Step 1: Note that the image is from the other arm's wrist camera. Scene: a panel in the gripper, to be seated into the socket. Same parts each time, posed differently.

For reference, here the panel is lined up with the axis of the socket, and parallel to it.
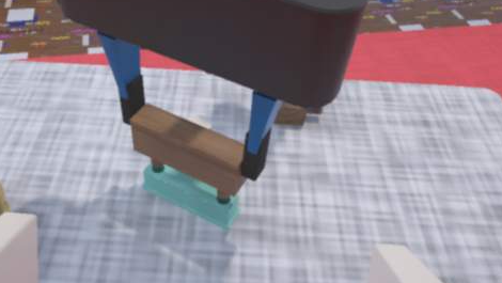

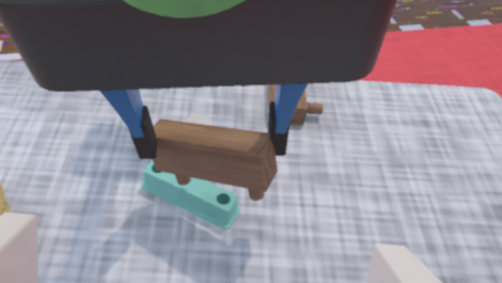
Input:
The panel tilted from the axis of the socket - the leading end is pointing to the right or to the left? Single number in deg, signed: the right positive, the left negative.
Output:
13.5
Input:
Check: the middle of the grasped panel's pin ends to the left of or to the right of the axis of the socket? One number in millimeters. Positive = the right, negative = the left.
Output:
17.7
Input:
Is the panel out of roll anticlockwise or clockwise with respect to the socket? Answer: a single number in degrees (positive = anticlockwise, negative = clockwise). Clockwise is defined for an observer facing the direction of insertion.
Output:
3.4
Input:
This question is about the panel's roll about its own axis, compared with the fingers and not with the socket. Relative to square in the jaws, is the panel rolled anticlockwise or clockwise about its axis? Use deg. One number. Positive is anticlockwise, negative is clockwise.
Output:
-25.3
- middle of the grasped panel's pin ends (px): x=219, y=188
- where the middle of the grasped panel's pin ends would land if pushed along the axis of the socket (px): x=218, y=203
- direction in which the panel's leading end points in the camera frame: [0.19, 0.77, 0.61]
